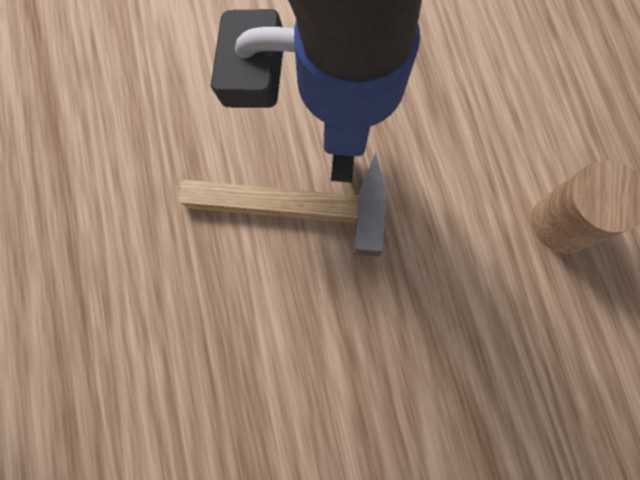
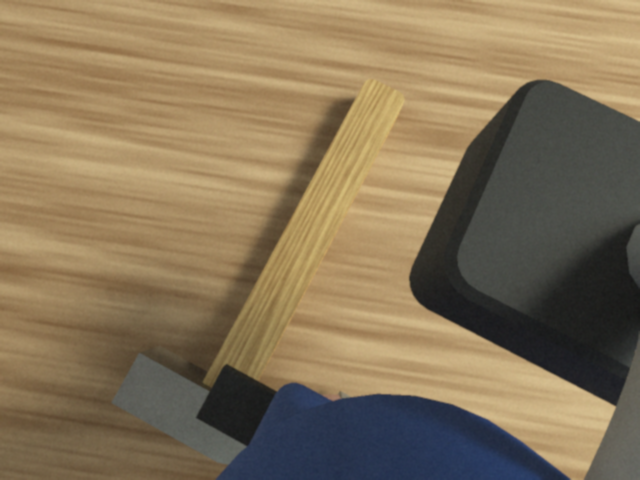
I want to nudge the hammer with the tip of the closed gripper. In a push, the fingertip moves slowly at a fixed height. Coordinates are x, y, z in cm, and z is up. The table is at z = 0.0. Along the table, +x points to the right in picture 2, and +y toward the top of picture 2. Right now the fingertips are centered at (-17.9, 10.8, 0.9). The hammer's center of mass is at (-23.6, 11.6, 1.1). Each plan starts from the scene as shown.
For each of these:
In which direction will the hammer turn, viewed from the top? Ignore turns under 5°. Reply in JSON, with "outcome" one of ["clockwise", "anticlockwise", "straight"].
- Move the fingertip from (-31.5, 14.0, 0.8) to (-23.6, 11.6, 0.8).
{"outcome": "straight"}
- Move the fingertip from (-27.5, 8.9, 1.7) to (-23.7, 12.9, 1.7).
{"outcome": "clockwise"}
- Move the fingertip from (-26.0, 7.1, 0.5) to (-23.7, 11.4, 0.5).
{"outcome": "straight"}
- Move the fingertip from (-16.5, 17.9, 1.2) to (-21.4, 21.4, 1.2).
{"outcome": "anticlockwise"}
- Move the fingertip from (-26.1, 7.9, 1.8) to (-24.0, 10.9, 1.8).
{"outcome": "straight"}
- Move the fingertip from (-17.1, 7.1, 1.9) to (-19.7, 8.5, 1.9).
{"outcome": "straight"}
